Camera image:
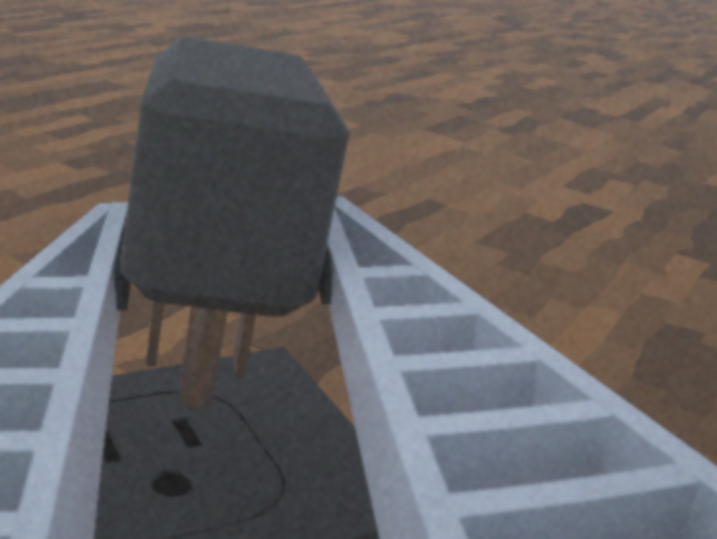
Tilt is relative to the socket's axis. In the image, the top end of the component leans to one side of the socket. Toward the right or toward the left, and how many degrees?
Toward the right, 7°
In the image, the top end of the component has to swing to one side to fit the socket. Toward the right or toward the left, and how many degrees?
Toward the left, 7°
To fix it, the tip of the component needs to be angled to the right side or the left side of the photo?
It needs to be angled to the right side.
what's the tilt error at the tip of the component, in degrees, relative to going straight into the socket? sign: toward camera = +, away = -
+2°
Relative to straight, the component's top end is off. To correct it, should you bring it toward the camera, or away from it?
toward
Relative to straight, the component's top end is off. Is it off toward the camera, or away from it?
away
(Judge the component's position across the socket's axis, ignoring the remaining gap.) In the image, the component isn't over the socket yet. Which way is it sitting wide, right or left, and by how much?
Right, 5.2 mm
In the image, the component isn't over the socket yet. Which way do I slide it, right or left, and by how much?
Left, 5.2 mm
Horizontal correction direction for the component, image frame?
left
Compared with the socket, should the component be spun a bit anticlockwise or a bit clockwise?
anticlockwise
